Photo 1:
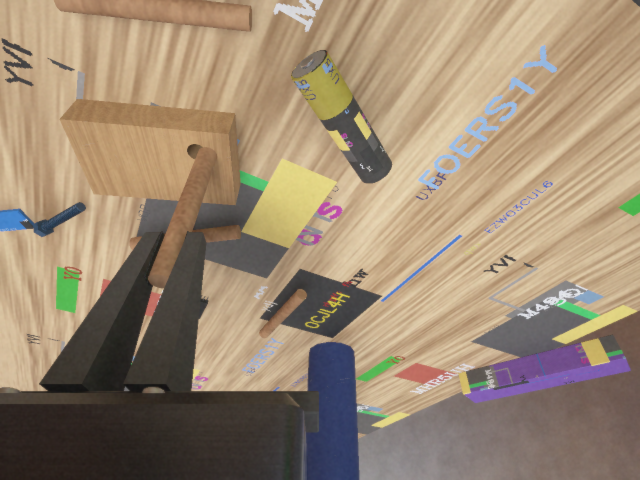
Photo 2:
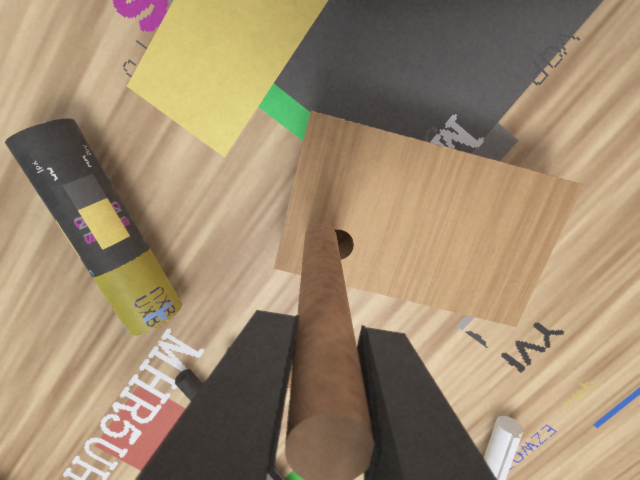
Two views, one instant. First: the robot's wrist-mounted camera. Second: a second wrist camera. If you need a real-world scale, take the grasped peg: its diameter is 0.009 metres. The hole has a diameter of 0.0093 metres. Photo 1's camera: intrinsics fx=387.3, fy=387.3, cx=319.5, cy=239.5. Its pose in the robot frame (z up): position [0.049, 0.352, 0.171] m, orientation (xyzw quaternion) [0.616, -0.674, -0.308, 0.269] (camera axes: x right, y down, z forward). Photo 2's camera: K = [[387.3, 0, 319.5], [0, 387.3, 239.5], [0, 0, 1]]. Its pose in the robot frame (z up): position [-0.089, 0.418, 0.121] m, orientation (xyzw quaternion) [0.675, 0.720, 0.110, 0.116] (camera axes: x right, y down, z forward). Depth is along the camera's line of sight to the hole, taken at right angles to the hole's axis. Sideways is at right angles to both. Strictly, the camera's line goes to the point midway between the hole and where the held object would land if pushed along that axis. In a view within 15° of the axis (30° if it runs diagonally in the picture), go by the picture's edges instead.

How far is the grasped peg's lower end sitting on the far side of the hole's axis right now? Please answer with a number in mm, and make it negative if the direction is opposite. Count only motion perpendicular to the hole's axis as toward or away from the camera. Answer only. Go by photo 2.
-2.1

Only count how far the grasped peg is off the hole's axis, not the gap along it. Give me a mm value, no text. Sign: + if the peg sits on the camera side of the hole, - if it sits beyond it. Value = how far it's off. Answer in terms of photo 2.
2.1

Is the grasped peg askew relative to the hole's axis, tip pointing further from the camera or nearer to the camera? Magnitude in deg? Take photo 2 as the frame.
1° further

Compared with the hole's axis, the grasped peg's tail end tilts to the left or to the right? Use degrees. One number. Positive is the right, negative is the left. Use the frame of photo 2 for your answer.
2

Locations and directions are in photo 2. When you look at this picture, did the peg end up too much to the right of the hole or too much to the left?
left
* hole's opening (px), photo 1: [196, 152]
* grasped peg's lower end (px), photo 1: [207, 154]
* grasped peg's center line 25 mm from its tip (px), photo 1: [194, 190]
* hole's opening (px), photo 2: [337, 244]
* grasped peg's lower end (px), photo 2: [320, 238]
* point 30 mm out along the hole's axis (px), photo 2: [340, 292]
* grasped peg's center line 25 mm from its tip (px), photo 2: [322, 271]
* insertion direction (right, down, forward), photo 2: [0.02, -0.32, 0.95]
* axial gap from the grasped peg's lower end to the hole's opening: 0.3 mm
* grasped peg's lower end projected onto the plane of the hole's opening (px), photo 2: [320, 238]
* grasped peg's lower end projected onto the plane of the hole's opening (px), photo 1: [207, 154]
